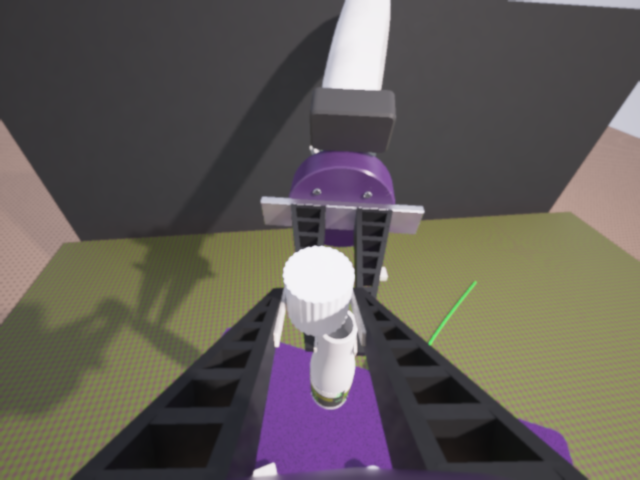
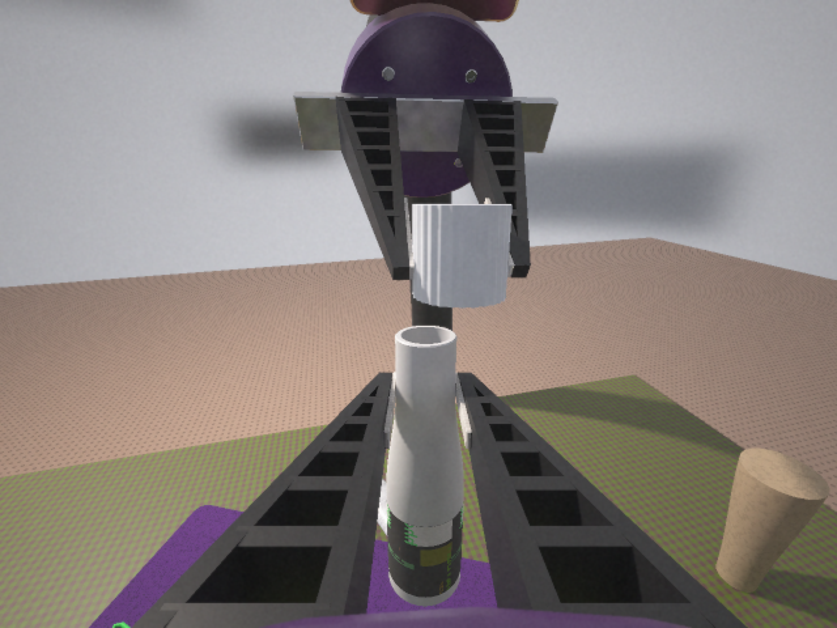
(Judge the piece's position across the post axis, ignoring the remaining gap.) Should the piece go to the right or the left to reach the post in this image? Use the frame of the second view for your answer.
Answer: The left
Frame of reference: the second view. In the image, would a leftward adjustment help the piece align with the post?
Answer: Yes
